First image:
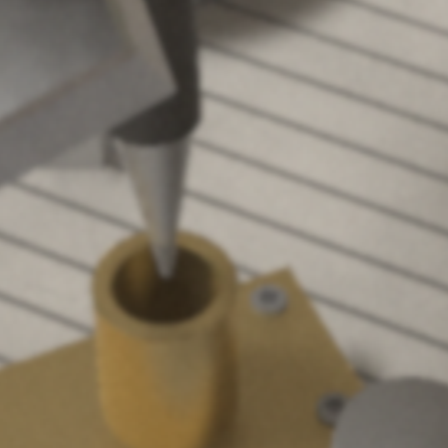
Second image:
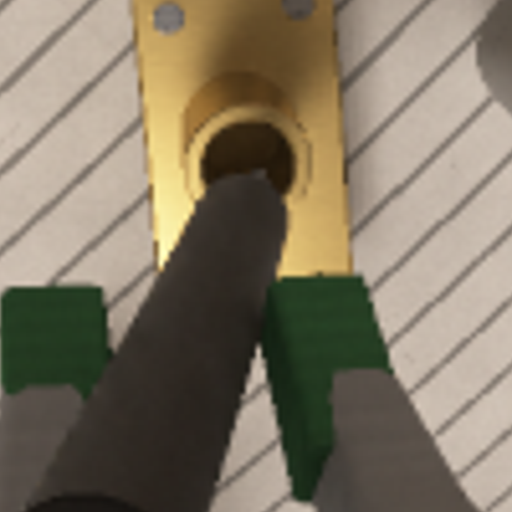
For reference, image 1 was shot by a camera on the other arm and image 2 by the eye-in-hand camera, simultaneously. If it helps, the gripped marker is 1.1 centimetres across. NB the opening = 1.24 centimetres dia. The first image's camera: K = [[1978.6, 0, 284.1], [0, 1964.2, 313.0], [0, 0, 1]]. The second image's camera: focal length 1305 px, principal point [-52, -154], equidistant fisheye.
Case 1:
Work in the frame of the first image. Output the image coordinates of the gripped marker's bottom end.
[167, 273]
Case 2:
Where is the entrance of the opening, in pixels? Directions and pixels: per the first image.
[164, 281]
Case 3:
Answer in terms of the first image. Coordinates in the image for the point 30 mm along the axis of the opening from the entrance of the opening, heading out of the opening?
[155, 102]
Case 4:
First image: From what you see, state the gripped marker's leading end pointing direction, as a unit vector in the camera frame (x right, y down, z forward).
[0.03, 0.74, 0.68]
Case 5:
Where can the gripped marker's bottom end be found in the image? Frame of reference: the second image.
[259, 173]
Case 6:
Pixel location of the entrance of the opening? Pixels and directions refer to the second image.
[248, 167]
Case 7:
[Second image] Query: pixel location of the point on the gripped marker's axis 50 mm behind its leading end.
[210, 300]
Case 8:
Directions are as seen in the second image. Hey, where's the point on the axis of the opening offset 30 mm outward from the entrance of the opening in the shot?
[266, 234]
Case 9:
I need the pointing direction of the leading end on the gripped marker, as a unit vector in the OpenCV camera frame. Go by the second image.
[0.32, 0.00, 0.95]
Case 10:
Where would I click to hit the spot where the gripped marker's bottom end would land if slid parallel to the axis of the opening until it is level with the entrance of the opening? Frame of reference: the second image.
[258, 167]
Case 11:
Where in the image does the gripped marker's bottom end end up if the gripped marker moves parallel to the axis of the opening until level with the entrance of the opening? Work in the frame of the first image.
[167, 289]
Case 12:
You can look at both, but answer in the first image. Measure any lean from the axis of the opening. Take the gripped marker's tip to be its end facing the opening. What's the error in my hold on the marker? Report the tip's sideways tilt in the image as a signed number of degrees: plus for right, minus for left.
2°
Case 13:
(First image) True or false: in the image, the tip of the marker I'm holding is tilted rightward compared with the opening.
True
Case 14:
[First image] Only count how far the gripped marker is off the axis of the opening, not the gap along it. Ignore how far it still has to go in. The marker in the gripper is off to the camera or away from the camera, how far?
To the camera, 1.2 mm.
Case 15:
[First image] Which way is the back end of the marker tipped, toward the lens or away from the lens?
Away from the lens
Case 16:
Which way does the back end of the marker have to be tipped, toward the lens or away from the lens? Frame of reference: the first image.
Toward the lens
